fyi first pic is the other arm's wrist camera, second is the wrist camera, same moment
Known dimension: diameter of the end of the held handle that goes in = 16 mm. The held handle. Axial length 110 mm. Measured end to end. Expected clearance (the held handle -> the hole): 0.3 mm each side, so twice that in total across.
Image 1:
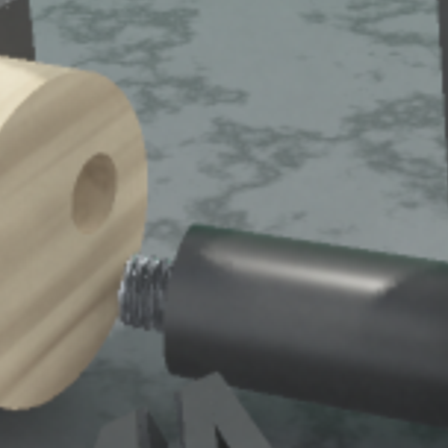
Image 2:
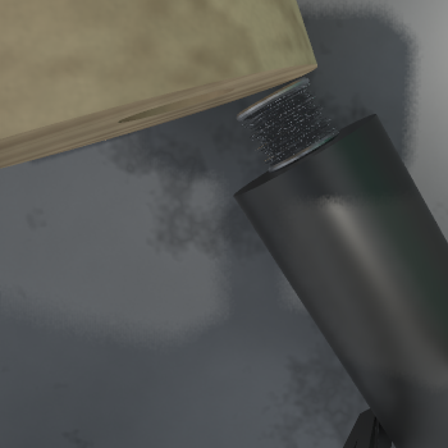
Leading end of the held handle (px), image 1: [129, 288]
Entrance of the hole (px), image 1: [94, 193]
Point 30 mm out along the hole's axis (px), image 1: [231, 225]
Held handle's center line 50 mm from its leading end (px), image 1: [370, 330]
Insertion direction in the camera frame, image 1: [-0.84, -0.14, 0.53]
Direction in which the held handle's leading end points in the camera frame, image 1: [-0.93, -0.10, 0.34]
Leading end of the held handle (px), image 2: [271, 96]
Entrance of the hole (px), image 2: [178, 105]
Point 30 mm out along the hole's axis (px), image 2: [250, 292]
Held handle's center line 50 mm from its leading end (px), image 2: [399, 310]
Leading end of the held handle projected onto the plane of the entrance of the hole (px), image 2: [268, 87]
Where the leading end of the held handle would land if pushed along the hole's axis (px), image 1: [122, 286]

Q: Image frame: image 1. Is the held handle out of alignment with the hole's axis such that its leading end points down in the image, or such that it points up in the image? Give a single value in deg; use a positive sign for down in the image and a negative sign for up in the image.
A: 5

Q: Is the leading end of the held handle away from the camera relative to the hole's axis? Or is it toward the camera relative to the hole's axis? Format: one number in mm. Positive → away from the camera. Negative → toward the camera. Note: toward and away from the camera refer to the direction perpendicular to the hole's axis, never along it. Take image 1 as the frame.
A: 21

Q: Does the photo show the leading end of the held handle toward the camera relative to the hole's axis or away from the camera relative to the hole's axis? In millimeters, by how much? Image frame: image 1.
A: Away, 21 mm

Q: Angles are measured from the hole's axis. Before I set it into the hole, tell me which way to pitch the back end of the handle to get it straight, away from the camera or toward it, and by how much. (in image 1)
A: Toward the camera by 11°

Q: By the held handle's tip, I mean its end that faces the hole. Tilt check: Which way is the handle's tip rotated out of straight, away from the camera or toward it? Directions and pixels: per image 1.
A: The tip is rotated 11° toward the camera.

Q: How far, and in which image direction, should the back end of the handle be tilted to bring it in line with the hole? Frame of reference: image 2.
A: 12° to the left

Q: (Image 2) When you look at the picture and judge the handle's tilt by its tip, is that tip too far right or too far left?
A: The tip is too far left.
